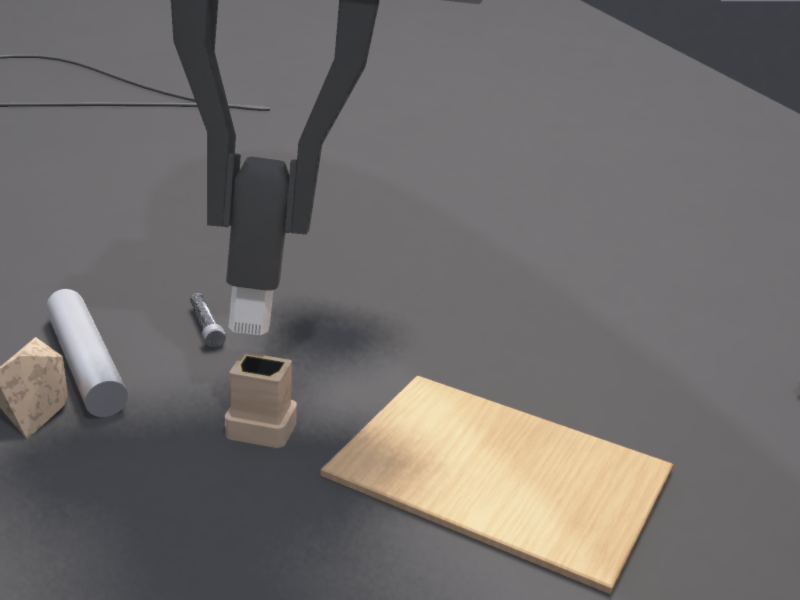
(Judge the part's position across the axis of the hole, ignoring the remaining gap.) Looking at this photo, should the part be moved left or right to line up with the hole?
It should be moved right.
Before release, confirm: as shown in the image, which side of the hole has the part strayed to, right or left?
Left
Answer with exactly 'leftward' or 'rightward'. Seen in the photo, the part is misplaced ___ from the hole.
leftward
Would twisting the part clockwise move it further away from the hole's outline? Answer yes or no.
No
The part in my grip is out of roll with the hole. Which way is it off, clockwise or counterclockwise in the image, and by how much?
Counterclockwise, by 13°.
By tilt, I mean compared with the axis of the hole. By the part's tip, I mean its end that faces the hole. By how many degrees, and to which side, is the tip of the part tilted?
6° to the left
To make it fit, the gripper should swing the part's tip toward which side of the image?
Right
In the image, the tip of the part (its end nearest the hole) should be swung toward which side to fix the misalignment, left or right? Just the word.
right
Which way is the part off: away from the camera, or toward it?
away
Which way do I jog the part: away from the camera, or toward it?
toward
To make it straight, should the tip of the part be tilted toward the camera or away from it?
The tip should be tilted 9° away from the camera.
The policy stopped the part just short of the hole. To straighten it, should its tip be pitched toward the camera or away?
Its tip should be pitched away from the camera.
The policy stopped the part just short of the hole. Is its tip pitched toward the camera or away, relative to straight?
Its tip is pitched toward the camera.
